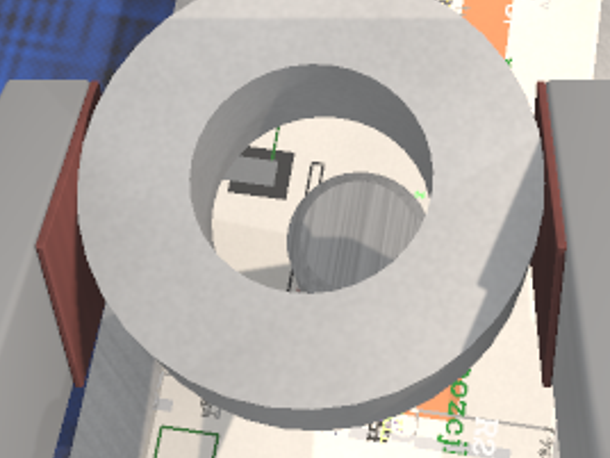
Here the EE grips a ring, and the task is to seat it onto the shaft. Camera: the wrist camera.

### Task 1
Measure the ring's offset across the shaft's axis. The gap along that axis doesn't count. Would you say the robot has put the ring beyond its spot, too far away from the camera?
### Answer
No
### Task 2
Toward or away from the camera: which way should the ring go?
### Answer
Away from the camera
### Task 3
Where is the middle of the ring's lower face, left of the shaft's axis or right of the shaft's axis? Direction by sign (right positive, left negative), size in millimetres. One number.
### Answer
-3.7
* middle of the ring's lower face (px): (321, 218)
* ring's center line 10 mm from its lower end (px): (314, 187)
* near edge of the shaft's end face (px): (368, 289)
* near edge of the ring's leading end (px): (361, 426)
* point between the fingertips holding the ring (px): (322, 152)
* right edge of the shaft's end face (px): (414, 224)
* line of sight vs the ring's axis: 18 deg
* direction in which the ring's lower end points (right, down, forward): [0.00, 0.33, 0.95]
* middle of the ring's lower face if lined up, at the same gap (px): (346, 158)
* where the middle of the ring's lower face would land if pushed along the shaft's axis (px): (338, 286)
